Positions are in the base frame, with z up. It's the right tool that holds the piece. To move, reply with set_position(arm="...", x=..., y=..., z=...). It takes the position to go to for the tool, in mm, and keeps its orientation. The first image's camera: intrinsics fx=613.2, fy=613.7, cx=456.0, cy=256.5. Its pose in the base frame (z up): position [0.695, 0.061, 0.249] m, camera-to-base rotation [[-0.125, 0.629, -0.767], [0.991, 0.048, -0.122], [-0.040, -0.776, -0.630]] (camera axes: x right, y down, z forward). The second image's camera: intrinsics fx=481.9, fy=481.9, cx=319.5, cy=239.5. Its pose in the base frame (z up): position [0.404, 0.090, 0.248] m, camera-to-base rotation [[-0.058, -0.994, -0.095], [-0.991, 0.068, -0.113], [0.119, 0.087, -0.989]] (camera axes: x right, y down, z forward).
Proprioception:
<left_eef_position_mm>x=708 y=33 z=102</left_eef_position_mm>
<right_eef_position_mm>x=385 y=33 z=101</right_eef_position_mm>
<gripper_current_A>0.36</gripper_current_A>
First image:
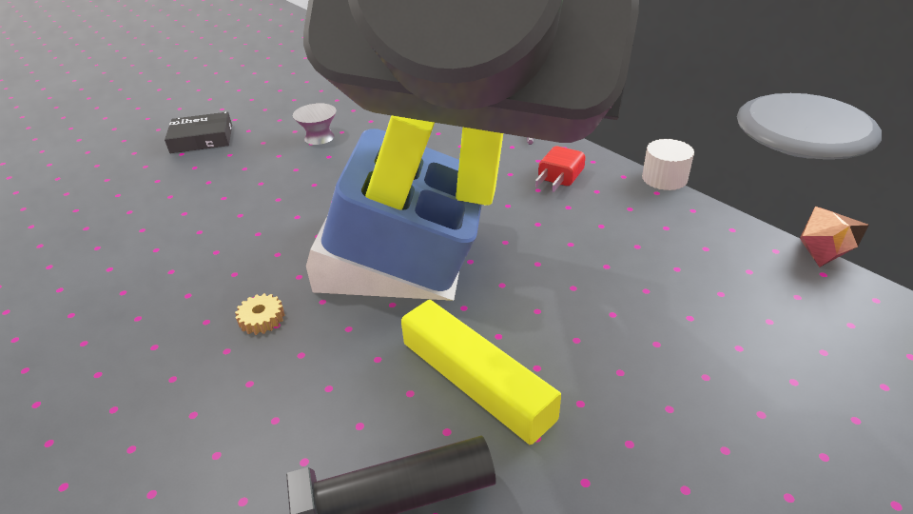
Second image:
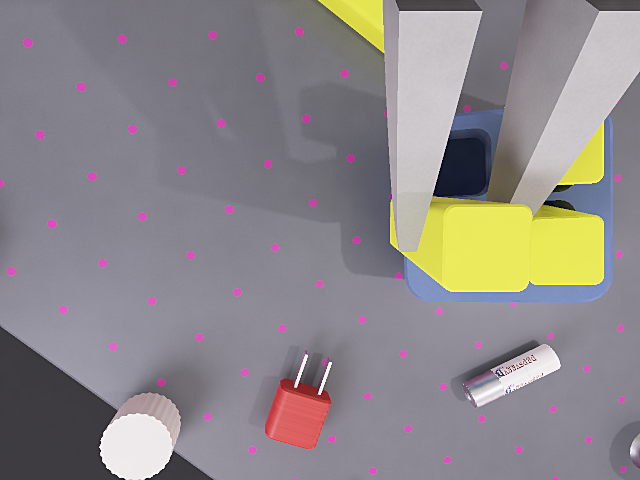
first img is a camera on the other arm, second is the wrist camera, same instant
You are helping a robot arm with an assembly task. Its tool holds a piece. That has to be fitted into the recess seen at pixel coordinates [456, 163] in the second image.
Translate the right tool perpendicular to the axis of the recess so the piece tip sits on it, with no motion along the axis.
set_position(arm="right", x=408, y=17, z=108)
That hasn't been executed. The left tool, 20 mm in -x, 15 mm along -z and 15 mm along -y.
set_position(arm="left", x=688, y=18, z=87)
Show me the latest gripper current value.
0.36 A
